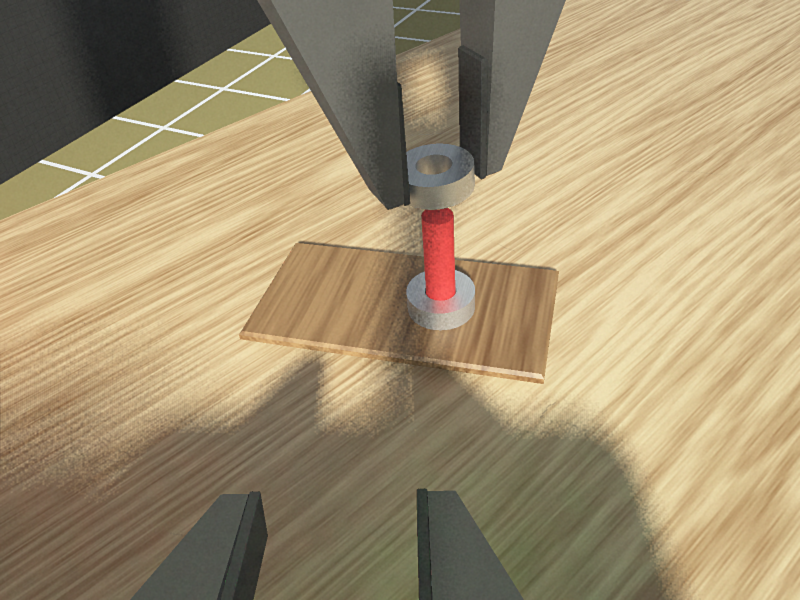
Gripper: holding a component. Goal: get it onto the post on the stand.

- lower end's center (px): (435, 187)
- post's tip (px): (437, 215)
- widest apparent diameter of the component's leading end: 78 px
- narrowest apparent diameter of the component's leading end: 43 px
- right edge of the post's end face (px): (453, 214)
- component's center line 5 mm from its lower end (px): (434, 172)
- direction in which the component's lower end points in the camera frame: [0.11, 0.73, 0.68]
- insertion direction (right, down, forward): [0.07, 0.74, 0.66]
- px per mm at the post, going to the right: 3.4
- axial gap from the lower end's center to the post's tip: 9.3 mm
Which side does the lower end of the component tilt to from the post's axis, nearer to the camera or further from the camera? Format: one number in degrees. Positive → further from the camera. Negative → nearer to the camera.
1
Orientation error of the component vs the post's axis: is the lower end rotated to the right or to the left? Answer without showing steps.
right
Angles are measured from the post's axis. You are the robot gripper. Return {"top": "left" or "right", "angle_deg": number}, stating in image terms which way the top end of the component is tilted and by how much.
{"top": "left", "angle_deg": 2}
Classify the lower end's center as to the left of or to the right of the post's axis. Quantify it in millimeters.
left, 0.1 mm
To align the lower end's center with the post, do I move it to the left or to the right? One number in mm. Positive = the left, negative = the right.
-0.1
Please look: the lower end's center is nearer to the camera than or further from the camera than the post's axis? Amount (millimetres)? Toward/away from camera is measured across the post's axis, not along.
further, 0.2 mm
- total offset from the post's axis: 0.2 mm
